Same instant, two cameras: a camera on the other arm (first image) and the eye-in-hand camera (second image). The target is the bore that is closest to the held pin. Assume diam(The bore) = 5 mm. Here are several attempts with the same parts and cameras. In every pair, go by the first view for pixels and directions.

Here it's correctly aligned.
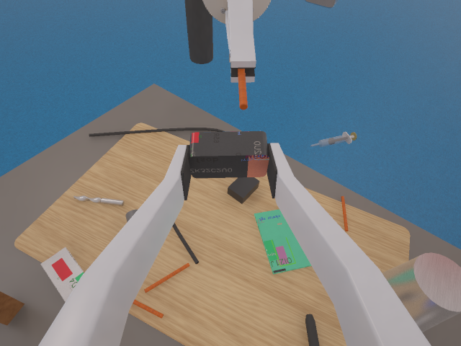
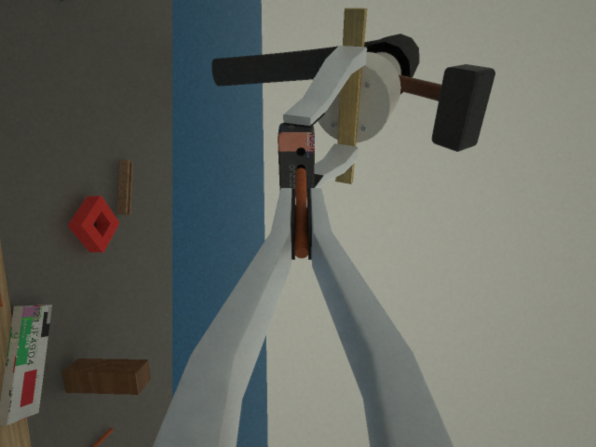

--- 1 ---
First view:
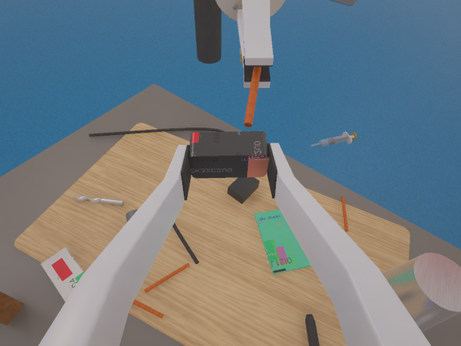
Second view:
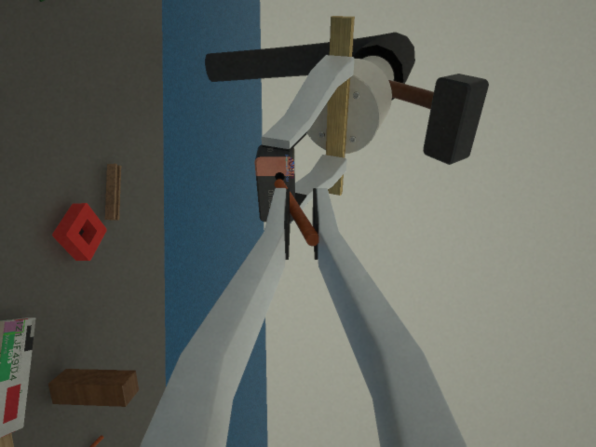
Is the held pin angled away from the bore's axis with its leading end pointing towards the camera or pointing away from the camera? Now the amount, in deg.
away, 13 degrees
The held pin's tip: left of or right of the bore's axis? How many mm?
right, 1.6 mm
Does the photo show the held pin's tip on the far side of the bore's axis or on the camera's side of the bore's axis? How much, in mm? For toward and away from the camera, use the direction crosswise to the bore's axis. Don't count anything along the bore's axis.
0.0 mm
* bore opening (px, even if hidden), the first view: [245, 139]

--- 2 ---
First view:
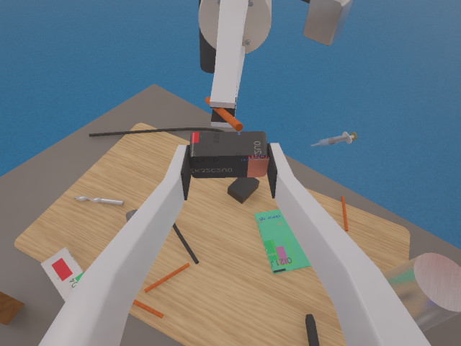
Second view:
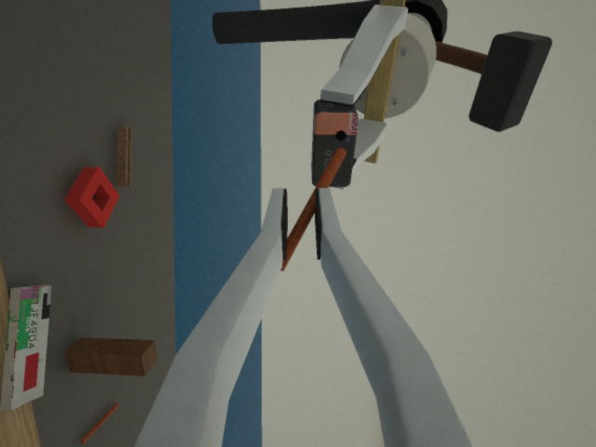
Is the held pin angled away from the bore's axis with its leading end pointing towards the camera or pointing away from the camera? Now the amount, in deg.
towards, 25 degrees
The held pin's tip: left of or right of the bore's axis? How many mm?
left, 3.1 mm
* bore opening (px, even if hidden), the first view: [245, 139]
